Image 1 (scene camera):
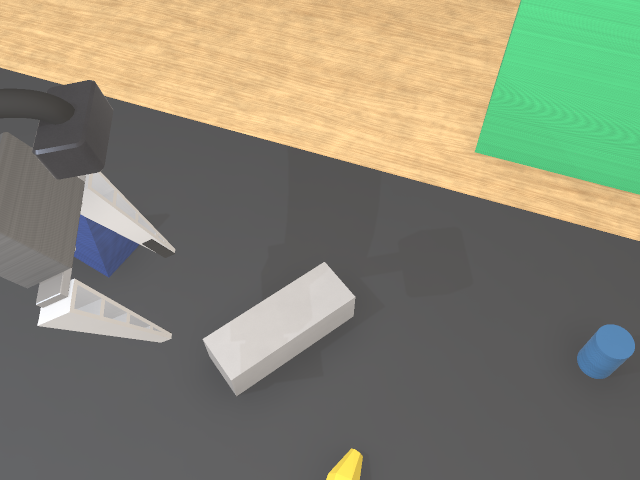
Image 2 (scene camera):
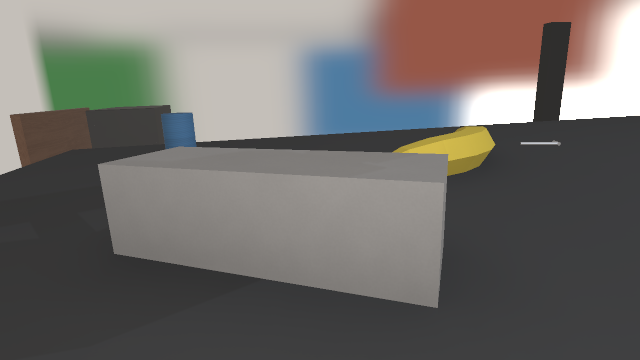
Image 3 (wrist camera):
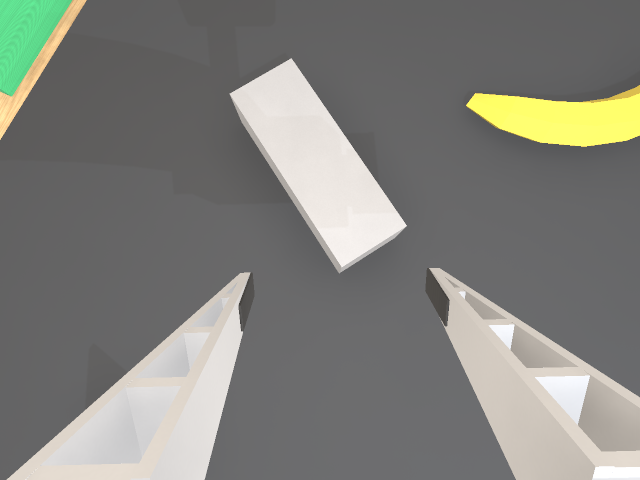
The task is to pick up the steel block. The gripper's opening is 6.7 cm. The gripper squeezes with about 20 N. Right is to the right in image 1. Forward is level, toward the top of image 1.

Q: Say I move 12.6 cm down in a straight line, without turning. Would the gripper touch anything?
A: Yes.
